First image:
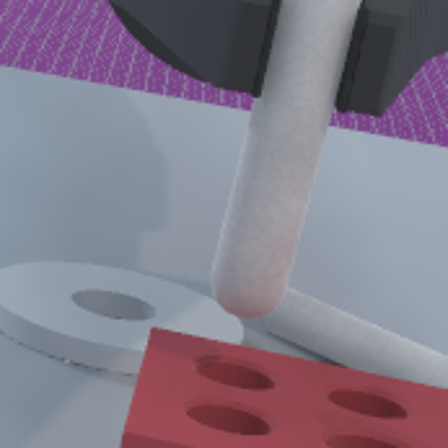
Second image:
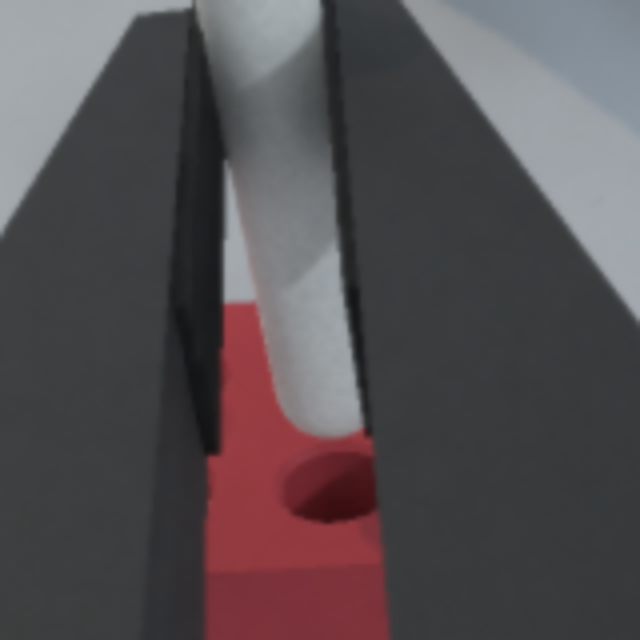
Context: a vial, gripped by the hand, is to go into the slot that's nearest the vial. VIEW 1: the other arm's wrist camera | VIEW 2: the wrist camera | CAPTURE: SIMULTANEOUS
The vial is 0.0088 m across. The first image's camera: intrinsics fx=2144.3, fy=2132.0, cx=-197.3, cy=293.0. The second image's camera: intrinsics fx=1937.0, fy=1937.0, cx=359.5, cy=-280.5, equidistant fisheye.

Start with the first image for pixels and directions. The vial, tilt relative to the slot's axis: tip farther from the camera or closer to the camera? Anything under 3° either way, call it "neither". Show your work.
Tip at (240, 315)
30 mm back along its center line: (302, 69)
If it were straight, that would be at (296, 68)
The difference has a component of 0.4 px farther from the camera
At about 1.62 px/mm, that's 0.4 / 1.62 = 0.2 mm
Its tail end leans asin(0.2 / 30) = 0° that way
Answer: neither
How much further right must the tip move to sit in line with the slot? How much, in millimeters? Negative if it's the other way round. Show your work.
Tip at (240, 315), slot at (236, 372)
Gap along the axis ≈ 6.8 mm
Pushed straight in, it lands at (228, 368)
Its miss has a component of 8.6 px left
Scale that way ≈ 8.65 px/mm
Offset = 8.6 / 8.65 = 1.0 mm
Answer: 1.0
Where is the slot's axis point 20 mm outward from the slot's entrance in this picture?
(272, 211)
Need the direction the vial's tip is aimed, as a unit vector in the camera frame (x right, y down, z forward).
[-0.17, 0.93, 0.32]
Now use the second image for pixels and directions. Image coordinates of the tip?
(337, 424)
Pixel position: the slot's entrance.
(336, 481)
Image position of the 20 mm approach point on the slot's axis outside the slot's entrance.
(304, 290)
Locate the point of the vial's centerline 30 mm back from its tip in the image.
(278, 113)
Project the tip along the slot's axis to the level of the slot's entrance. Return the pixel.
(347, 486)
